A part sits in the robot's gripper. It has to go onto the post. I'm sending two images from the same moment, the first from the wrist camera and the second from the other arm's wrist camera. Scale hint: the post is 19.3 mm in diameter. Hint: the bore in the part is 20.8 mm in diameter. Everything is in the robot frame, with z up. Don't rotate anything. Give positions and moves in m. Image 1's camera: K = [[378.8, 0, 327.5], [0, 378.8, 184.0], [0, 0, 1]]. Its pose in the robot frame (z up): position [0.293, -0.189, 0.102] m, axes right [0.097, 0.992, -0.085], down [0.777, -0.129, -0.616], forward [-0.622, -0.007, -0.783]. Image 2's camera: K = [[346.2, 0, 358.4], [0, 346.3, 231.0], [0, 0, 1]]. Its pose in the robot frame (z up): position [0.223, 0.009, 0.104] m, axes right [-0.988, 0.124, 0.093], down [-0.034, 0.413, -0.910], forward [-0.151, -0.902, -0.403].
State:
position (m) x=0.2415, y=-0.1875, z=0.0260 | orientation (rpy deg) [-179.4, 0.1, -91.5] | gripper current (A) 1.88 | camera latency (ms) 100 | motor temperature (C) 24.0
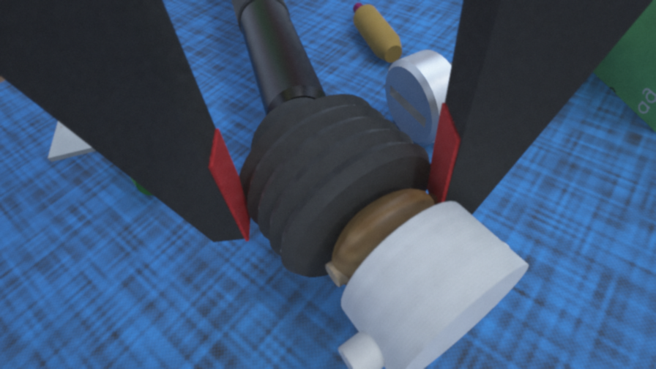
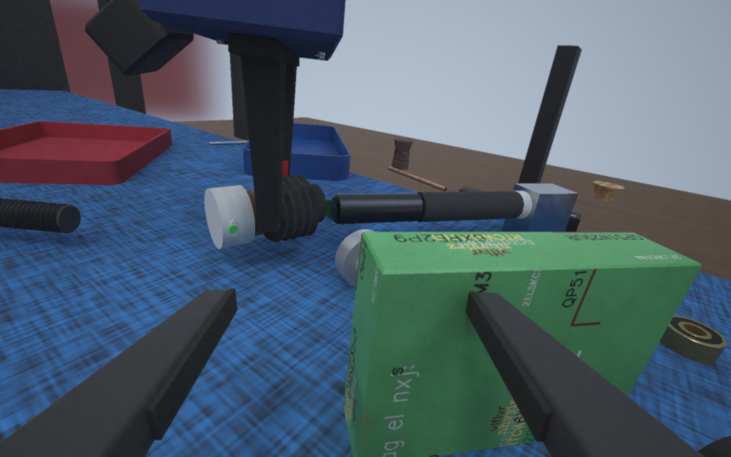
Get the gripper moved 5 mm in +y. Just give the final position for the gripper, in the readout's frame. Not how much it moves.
x=0.2415, y=-0.1825, z=0.0260
